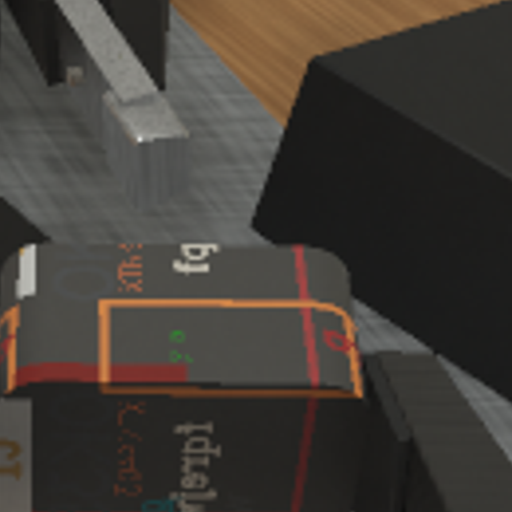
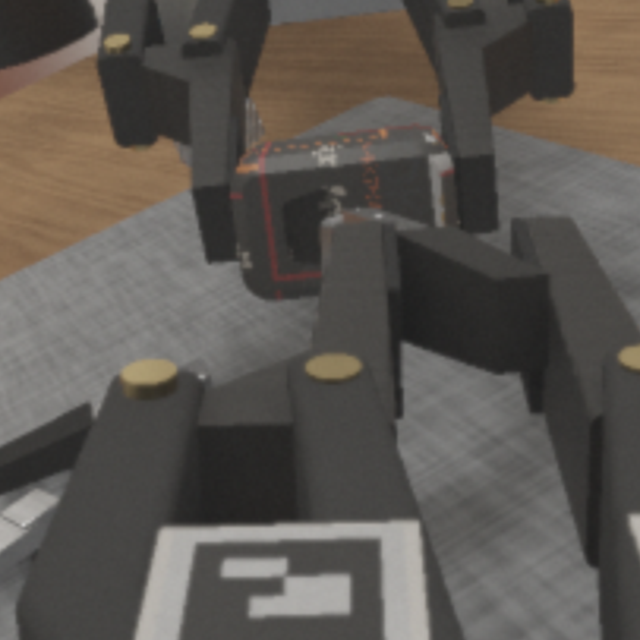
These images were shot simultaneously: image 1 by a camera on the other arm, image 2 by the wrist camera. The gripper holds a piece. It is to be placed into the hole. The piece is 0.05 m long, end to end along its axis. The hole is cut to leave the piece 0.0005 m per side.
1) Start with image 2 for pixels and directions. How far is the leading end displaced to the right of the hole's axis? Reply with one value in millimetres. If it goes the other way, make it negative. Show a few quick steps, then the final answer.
Leading end at (343, 248), hole at (310, 229)
Gap along the axis ≈ 20.4 mm
Pushed straight in, it lands at (345, 218)
Its miss has a component of 35.2 px to the right
Scale that way ≈ 7.0 px/mm
Offset = 35.2 / 7.0 = 5.0 mm
Answer: +5.0
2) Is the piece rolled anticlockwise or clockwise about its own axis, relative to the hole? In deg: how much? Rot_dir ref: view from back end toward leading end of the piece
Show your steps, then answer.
Across its leading end, its midline runs from (342, 211) to (344, 285)
Matched to the hole, that would run from (339, 211) to (347, 284)
So it's rolled about 6° clockwise
Answer: 6° clockwise
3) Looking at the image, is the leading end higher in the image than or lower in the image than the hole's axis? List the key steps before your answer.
Leading end at (343, 248), hole at (310, 229)
Gap along the axis ≈ 20.4 mm
Pushed straight in, it lands at (345, 218)
Its miss has a component of 10.8 px toward the top of the picture
Scale that way ≈ 6.87 px/mm
Offset = 10.8 / 6.87 = 1.6 mm
Answer: higher
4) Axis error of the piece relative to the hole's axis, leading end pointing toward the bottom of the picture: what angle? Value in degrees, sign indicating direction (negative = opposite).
+3
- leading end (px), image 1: (163, 170)
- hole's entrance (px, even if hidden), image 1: (223, 315)
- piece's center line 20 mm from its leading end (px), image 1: (92, 61)
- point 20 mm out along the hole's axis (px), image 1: (213, 181)
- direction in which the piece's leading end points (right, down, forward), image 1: [0.37, 0.66, -0.66]
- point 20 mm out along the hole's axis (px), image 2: (304, 259)
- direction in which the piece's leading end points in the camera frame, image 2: [-0.37, -0.13, 0.92]
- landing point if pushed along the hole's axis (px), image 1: (170, 306)
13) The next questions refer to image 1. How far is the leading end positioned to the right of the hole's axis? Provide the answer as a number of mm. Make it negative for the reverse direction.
-5.0
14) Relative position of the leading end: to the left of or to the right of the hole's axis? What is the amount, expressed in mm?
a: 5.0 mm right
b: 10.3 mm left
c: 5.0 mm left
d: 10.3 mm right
c
